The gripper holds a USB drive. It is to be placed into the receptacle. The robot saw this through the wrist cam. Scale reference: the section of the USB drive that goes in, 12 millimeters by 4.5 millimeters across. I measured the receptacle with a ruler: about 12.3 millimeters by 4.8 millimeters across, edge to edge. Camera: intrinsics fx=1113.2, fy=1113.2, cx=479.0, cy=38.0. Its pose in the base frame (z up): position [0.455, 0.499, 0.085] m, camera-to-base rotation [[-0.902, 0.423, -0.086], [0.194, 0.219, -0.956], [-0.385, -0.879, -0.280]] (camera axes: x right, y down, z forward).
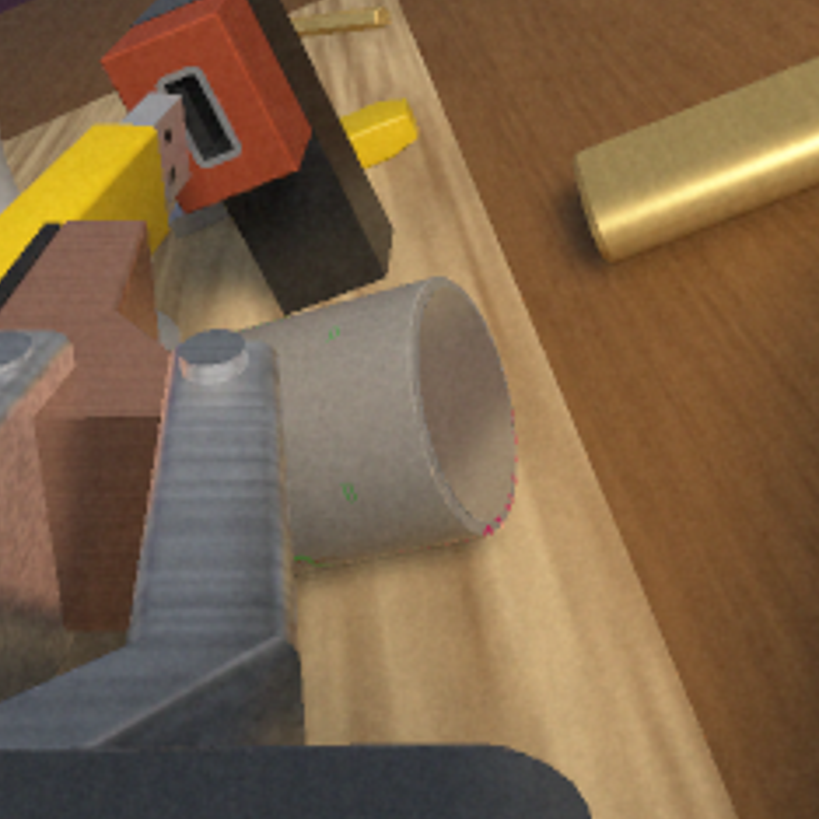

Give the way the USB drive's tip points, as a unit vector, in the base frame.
[-0.33, -0.94, 0.00]
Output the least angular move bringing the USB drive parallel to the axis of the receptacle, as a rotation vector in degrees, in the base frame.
[0, 0, 8]
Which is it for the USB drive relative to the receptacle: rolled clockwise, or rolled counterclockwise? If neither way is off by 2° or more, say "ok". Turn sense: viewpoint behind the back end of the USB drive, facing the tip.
Clockwise
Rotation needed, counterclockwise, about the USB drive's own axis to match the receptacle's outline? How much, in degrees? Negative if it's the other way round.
22.5
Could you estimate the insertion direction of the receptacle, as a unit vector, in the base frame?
[-0.20, -0.98, 0.00]
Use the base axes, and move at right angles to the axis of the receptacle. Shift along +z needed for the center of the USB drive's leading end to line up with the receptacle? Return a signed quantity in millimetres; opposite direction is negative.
-1.6
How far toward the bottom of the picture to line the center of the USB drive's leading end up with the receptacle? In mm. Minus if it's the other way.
1.0
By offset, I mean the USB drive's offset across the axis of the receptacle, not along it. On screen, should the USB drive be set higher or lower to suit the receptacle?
lower
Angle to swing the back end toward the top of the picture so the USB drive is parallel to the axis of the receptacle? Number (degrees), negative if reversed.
3.2
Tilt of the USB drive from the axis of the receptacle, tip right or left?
Right
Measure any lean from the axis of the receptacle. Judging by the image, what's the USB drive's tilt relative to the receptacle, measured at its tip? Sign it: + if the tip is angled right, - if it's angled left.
7.2°
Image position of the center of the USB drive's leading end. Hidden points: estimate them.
(170, 135)
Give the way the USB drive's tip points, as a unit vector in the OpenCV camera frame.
[0.12, -0.35, 0.93]
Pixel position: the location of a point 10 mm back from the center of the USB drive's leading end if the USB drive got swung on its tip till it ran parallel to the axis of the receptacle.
(148, 167)
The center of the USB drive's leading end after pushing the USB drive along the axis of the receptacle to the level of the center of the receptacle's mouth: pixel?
(186, 110)
